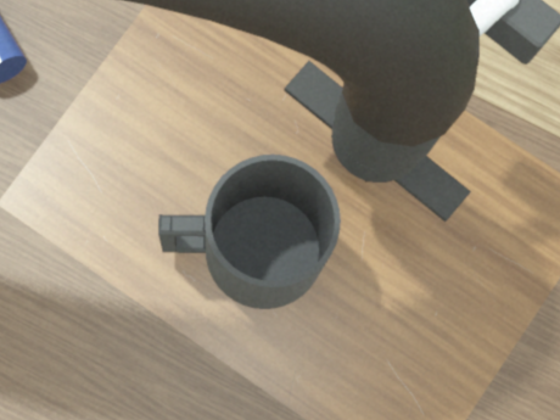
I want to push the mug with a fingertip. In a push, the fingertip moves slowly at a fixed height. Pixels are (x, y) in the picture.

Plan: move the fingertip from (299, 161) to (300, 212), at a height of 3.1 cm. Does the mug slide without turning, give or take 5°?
No.
